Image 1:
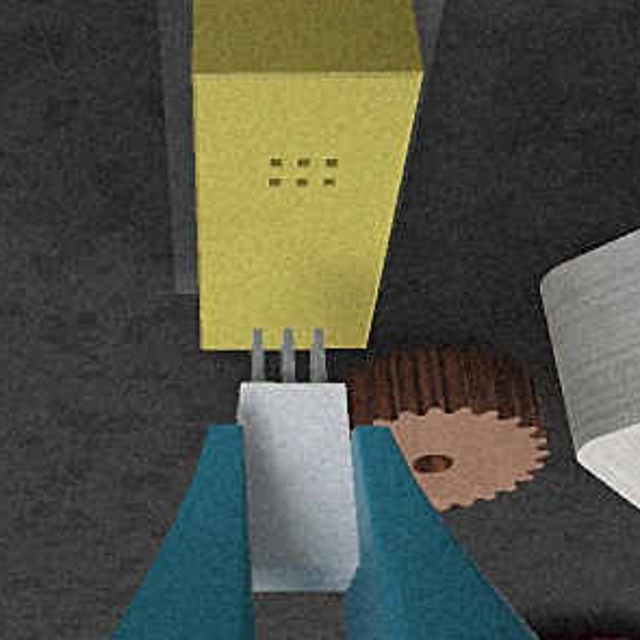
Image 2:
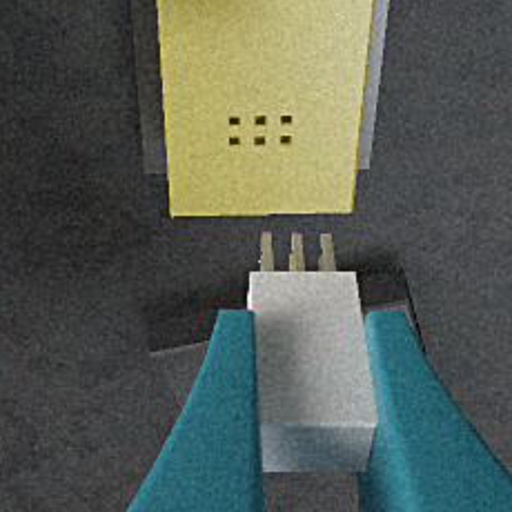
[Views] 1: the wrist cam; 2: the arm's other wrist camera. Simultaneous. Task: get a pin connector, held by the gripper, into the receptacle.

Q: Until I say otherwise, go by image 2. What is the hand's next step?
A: Swing the pin connector's rear end 3° away from the viewer, pivoting on its tip. Twist it 2° anticlockwise, as seen from its rear end. Shift the pin connector 3.1 mm to the left and 2.0 mm away from the viewer. Then slide it straight in.
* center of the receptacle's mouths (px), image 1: [302, 173]
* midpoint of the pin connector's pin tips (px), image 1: [286, 339]
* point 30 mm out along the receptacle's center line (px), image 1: [315, 372]
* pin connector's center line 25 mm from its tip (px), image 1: [296, 543]
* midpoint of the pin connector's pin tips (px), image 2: [295, 247]
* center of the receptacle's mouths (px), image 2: [260, 131]
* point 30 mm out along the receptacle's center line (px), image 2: [272, 299]
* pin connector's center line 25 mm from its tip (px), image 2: [311, 417]
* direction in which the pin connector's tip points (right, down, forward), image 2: [-0.01, -0.68, 0.73]
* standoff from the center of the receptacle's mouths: 23.9 mm
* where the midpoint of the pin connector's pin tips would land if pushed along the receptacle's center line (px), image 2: [282, 117]
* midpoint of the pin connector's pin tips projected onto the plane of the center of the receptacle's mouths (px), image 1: [279, 186]
